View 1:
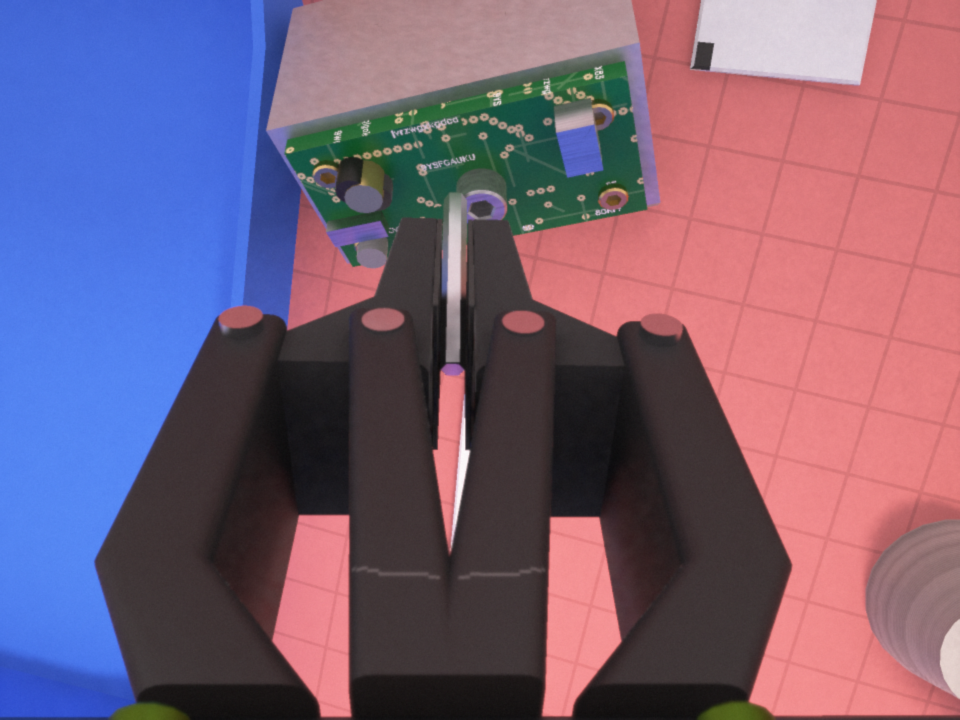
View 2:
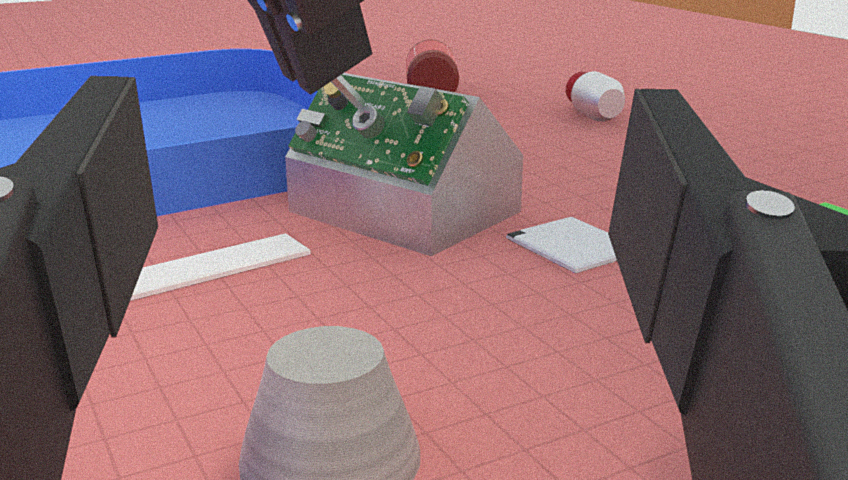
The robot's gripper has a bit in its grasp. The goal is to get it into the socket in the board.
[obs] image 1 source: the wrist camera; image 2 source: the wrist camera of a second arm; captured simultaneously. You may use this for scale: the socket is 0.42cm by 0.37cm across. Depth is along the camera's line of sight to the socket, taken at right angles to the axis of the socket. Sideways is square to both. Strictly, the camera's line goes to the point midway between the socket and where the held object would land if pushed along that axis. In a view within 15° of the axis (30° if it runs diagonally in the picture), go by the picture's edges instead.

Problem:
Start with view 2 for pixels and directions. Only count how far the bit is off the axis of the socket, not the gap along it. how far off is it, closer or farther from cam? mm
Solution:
farther, 4.8 mm
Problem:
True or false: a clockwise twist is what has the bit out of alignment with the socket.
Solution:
True
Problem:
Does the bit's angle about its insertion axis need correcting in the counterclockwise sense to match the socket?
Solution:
Yes.
